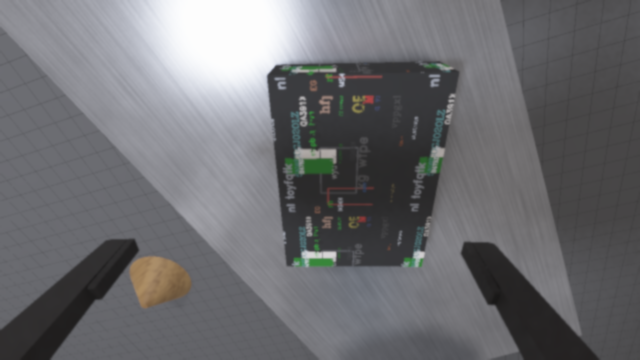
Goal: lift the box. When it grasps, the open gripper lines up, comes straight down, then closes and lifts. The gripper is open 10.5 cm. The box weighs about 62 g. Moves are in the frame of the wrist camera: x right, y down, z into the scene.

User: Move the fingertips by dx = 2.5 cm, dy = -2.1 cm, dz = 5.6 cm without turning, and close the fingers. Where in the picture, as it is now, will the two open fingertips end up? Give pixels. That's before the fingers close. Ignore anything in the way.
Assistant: [251, 180] and [460, 181]

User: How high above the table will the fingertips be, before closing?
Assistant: 2.8 cm

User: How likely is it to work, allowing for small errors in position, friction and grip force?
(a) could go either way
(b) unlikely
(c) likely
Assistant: a

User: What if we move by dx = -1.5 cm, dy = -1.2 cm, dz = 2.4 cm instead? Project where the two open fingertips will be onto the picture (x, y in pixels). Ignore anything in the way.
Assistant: [136, 202] and [396, 203]

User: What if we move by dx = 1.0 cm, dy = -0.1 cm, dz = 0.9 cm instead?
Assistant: [179, 237] and [478, 239]

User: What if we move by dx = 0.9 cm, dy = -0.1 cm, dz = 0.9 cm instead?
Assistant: [178, 236] and [476, 238]

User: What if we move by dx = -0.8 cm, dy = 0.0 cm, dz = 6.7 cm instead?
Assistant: [194, 218] and [388, 219]

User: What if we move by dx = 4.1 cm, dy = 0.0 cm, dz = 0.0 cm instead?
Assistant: [262, 244] and [589, 246]

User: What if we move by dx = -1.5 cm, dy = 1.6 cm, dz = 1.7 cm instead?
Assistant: [124, 275] and [400, 278]

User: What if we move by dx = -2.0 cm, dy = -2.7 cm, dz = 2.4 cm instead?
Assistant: [122, 164] and [383, 164]

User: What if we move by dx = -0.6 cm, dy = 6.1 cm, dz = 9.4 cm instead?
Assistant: [216, 309] and [383, 312]
